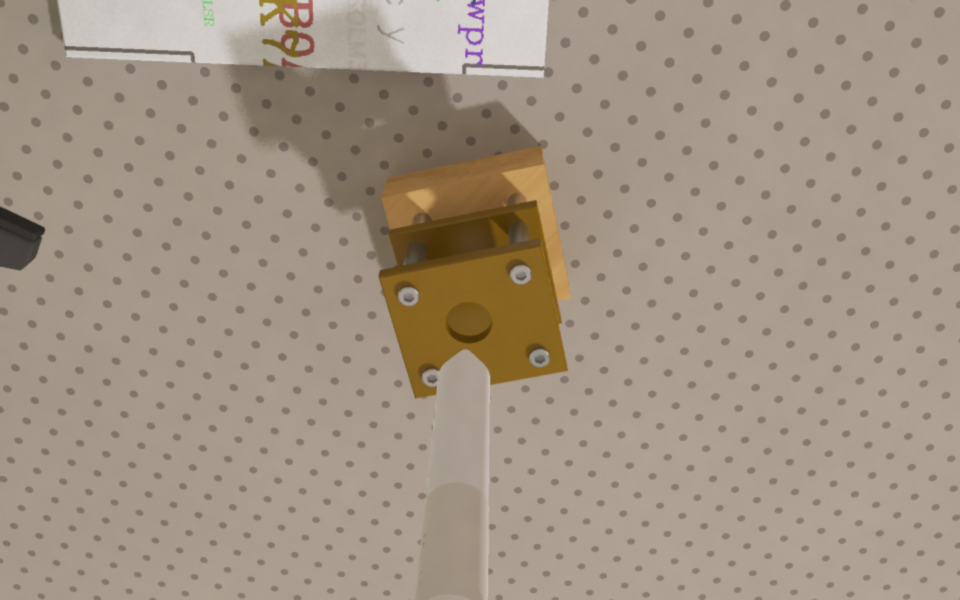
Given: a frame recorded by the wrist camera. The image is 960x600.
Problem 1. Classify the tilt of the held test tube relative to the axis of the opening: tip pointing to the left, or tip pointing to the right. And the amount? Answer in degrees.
0.0 degrees
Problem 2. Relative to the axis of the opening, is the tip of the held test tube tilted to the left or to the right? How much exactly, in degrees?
0.0 degrees
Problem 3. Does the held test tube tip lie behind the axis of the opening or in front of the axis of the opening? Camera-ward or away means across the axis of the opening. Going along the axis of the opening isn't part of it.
In front
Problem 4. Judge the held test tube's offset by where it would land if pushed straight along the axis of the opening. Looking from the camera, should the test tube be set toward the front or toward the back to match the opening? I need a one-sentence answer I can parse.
It should be set toward the back.
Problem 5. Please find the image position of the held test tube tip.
(465, 354)
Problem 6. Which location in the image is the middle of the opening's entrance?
(468, 322)
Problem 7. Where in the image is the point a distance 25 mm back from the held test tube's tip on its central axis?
(461, 429)
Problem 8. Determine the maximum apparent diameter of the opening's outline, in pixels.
47
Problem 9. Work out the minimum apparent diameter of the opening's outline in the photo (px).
41
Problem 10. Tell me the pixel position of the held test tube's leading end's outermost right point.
(471, 355)
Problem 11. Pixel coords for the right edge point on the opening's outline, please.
(492, 324)
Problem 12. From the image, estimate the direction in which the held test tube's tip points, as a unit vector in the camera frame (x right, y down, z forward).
[0.01, -0.46, 0.89]
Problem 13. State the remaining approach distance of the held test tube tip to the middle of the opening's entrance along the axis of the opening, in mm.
25.8 mm
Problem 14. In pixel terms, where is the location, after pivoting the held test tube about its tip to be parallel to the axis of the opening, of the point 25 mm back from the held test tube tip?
(461, 429)
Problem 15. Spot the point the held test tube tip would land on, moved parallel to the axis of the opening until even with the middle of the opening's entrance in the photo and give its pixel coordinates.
(468, 294)
